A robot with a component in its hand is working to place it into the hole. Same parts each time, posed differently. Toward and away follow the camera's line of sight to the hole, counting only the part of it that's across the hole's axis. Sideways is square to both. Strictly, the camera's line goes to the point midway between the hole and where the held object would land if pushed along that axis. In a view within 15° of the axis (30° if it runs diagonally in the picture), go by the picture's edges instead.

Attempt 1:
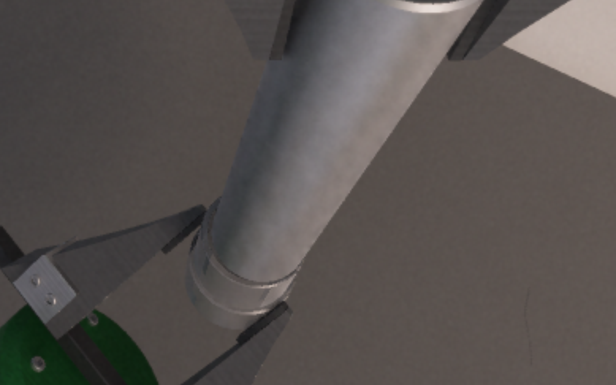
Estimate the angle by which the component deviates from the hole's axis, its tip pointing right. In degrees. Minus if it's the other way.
-1

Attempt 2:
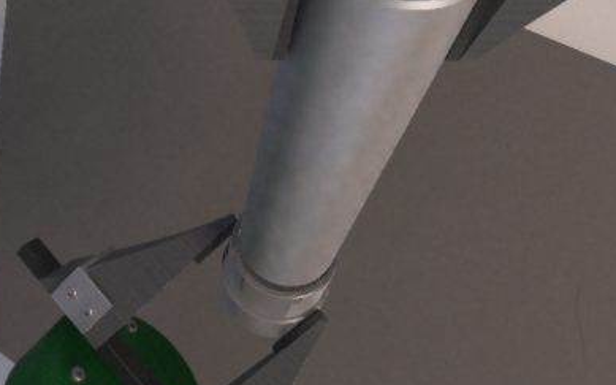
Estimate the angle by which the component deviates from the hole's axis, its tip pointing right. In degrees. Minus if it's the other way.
0
